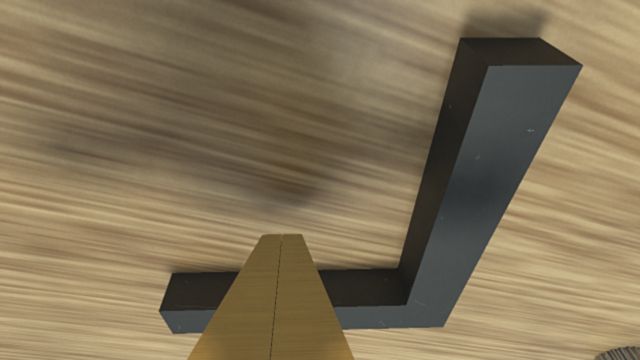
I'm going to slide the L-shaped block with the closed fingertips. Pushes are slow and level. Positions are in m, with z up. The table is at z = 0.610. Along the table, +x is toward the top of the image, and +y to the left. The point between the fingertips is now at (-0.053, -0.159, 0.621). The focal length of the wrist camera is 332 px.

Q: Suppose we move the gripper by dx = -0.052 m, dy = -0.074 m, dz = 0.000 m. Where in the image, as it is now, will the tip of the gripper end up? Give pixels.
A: (463, 310)

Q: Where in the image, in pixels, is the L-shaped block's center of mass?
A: (365, 263)

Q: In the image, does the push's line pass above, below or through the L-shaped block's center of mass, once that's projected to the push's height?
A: Through it

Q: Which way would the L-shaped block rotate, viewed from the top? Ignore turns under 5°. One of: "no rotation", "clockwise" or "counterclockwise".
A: no rotation

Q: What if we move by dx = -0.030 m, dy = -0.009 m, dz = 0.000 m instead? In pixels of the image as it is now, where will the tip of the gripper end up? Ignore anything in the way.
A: (312, 287)
